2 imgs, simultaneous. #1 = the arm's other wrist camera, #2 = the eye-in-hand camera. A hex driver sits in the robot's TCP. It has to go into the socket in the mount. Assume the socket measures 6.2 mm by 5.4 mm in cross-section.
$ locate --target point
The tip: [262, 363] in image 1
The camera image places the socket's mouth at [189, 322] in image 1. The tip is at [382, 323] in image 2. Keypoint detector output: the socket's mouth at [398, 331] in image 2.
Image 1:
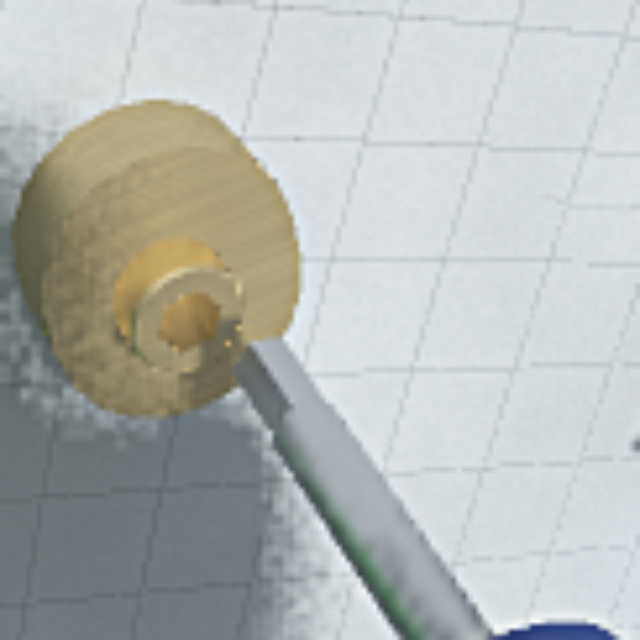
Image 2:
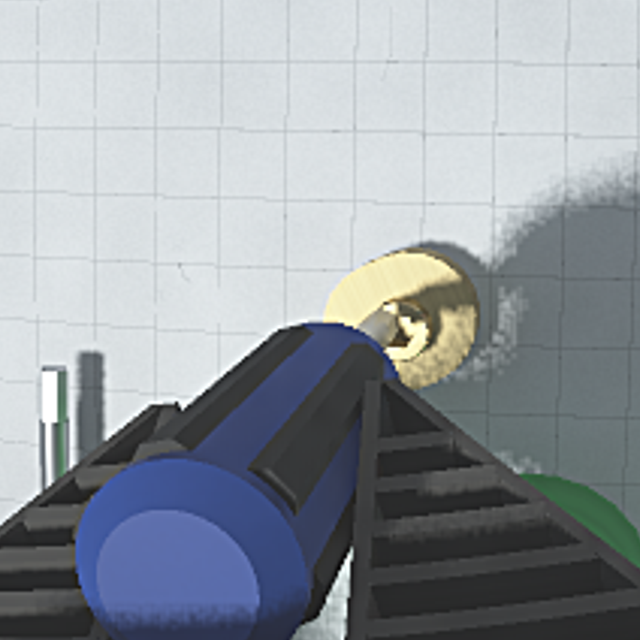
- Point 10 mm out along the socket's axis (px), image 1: [233, 385]
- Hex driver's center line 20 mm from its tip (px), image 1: [357, 506]
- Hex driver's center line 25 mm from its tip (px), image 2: [355, 358]
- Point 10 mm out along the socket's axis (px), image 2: [388, 342]
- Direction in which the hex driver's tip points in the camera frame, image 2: [0.12, -0.06, 0.99]
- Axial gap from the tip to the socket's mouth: 9 mm
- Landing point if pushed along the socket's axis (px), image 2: [390, 315]
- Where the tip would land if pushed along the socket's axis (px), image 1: [222, 307]
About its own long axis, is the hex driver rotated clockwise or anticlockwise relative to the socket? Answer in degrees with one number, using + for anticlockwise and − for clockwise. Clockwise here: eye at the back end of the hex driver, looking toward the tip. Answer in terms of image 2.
-17
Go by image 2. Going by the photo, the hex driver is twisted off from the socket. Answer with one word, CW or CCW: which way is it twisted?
CW
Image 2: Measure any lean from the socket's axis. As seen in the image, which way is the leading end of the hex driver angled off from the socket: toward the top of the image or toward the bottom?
top
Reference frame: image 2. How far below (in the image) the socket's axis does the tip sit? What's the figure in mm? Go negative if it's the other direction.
-3
